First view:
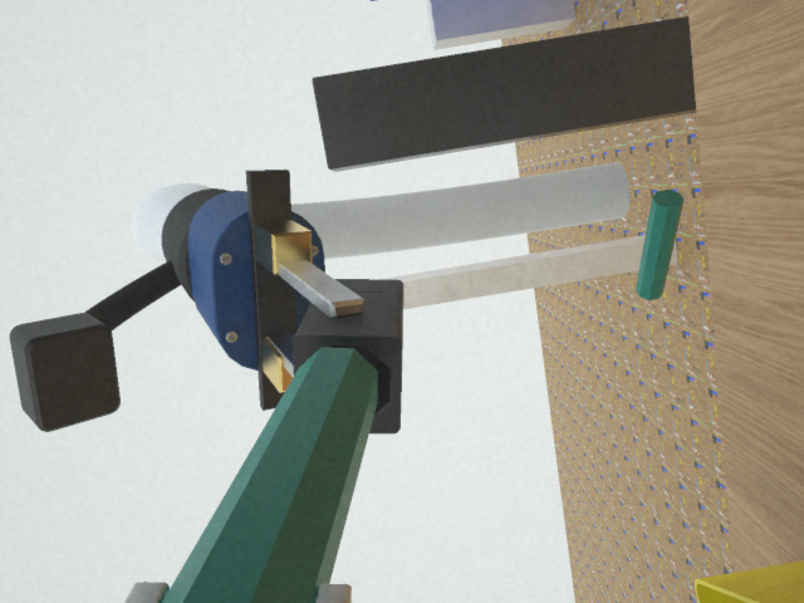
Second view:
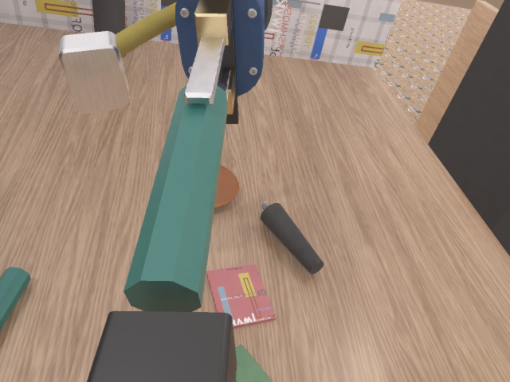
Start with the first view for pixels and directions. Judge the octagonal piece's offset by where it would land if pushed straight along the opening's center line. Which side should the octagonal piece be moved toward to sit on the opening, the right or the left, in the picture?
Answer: right
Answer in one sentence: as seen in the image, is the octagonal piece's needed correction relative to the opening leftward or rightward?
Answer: Its needed correction is rightward.
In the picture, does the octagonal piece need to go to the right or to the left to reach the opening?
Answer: It needs to go to the right.
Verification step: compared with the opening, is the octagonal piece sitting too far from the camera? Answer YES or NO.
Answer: NO
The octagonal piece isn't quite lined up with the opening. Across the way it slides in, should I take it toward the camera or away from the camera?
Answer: away
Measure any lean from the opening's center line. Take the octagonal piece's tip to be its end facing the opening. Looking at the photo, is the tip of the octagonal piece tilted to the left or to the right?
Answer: To the right.
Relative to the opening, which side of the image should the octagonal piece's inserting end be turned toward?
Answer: Left
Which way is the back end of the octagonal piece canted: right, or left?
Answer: It's canted left.
